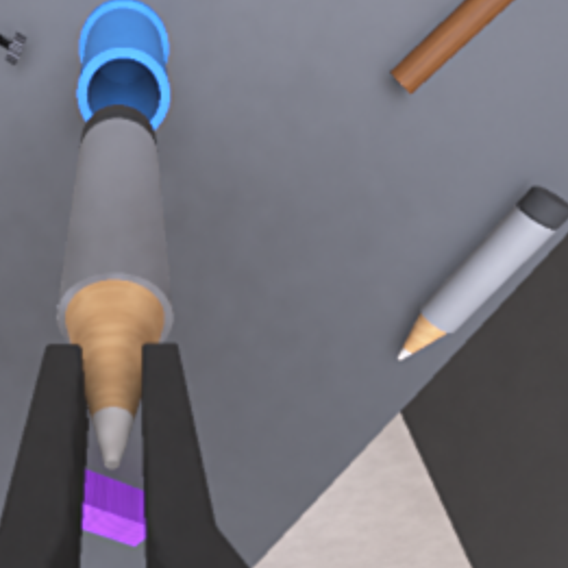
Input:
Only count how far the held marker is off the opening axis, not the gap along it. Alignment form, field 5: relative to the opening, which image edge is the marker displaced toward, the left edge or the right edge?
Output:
Left edge

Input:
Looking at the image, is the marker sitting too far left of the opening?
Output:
Yes

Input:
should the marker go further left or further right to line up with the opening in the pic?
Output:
further right
